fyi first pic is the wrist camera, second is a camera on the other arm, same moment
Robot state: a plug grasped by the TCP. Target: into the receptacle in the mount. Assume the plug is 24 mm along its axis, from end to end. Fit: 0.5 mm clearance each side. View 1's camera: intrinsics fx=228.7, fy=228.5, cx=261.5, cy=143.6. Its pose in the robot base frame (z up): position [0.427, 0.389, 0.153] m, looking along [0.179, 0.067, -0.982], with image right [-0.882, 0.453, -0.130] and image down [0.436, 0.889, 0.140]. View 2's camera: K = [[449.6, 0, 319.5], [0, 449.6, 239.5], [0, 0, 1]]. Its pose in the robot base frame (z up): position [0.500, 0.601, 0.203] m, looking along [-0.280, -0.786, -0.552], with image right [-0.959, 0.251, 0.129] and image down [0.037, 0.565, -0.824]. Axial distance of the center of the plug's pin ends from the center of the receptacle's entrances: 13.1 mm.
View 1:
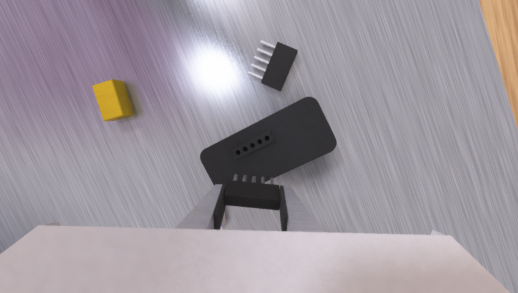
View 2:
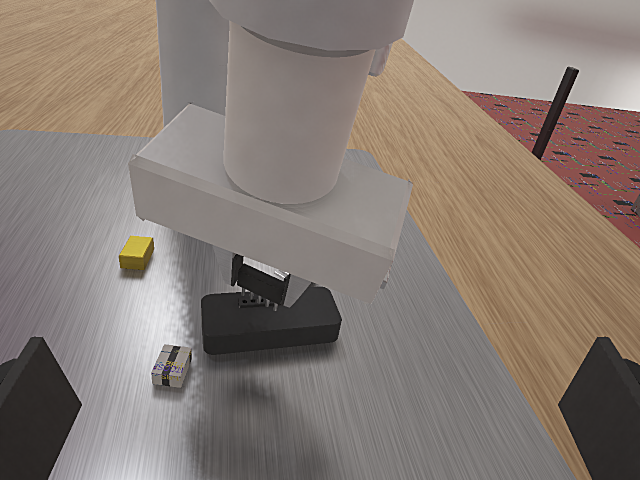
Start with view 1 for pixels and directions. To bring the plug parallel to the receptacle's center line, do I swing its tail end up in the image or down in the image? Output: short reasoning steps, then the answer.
Leading end at (254, 177)
20 mm back along its center line: (252, 197)
If it were straight, that would be at (247, 189)
The difference has a component of 9.0 px down in the image
At about 1.99 px/mm, that's 9.0 / 1.99 = 4.5 mm
Its tail end leans asin(4.5 / 20) = 13° that way, so its leading end points up in the image
=> up
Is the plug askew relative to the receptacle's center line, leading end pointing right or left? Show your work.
Leading end at (254, 177)
20 mm back along its center line: (252, 197)
If it were straight, that would be at (247, 189)
The difference has a component of 5.0 px right
At about 2.04 px/mm, that's 5.0 / 2.04 = 2.5 mm
Its tail end leans asin(2.5 / 20) = 7° that way, so its leading end points left
=> left
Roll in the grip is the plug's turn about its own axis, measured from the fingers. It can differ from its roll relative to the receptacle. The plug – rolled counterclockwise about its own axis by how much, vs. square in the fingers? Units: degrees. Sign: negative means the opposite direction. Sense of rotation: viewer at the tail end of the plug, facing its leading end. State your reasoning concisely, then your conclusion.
Across its leading end, its midline runs from (234, 175) to (273, 179)
Square in the fingers, that would run from (234, 176) to (273, 177)
So it's rolled about 5° clockwise
=> -5
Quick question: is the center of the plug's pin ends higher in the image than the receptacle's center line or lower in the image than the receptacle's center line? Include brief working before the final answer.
Leading end at (254, 177), receptacle at (252, 145)
Gap along the axis ≈ 13.1 mm
Pushed straight in, it lands at (257, 171)
Its miss has a component of 25.6 px down in the image
Scale that way ≈ 1.59 px/mm
Offset = 25.6 / 1.59 = 16.1 mm
=> lower
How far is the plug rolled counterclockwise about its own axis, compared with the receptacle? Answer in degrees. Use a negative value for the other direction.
-35
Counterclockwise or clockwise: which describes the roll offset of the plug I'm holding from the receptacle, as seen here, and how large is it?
Clockwise, 35°.
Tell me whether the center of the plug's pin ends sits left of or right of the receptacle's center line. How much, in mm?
right, 3.2 mm
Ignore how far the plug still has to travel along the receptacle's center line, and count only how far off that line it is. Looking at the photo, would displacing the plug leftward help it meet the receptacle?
Yes
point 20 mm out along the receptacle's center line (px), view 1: (245, 151)
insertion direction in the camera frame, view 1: [0.13, -0.14, 0.98]
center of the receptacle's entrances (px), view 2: (261, 300)
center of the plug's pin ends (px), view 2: (259, 301)
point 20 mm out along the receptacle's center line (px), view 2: (263, 274)
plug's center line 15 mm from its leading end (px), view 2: (261, 286)
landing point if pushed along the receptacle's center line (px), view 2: (257, 318)
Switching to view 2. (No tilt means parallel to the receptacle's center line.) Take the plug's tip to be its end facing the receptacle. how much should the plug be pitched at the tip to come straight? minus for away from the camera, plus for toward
+15°
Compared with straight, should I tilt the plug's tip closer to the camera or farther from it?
Closer to the camera.
